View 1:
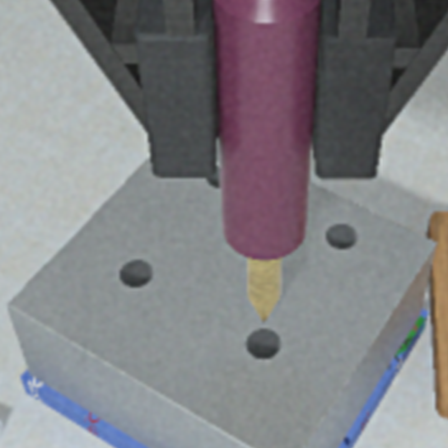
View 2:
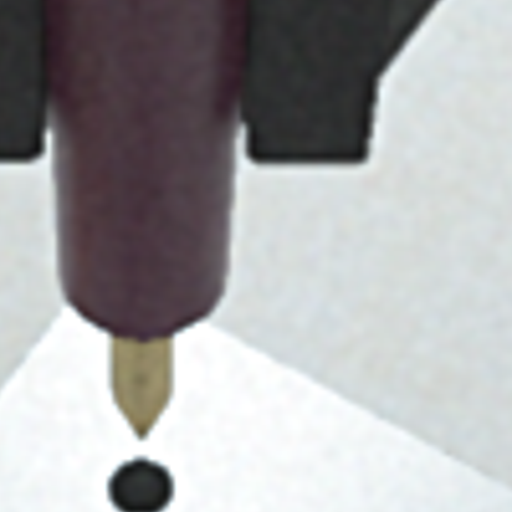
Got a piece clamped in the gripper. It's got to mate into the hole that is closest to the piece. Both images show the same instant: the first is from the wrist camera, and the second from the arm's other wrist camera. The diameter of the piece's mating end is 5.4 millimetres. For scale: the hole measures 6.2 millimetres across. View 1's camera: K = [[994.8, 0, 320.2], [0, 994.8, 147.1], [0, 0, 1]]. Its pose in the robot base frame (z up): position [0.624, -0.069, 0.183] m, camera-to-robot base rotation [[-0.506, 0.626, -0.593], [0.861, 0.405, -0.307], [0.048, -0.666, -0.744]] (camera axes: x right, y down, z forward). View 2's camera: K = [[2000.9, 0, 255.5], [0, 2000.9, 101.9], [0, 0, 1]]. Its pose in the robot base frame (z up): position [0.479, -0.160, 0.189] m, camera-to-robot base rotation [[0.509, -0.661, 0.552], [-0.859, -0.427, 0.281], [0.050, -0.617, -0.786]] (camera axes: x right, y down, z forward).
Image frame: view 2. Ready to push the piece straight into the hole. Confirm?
Yes. It's lined up and straight, so push it straight in.
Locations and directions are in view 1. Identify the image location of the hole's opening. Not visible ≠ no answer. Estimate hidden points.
(263, 343)
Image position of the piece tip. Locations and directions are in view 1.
(263, 319)
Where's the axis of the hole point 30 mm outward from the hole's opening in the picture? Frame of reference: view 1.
(264, 240)
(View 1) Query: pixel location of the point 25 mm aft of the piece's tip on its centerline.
(264, 229)
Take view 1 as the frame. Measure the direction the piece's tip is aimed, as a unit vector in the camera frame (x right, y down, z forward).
[-0.05, 0.67, 0.74]
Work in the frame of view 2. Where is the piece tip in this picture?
(141, 439)
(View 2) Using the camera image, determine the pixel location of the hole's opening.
(141, 488)
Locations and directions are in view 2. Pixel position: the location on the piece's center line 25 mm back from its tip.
(143, 274)
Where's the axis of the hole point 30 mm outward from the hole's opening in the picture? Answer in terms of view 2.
(143, 301)
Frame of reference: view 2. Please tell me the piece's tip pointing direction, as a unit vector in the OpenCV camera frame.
[-0.05, 0.62, 0.79]
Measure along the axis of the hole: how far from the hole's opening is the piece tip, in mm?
8.2 mm
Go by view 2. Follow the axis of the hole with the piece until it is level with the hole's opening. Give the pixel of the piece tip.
(141, 485)
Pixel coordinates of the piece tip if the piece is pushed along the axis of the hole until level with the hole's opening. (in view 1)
(263, 345)
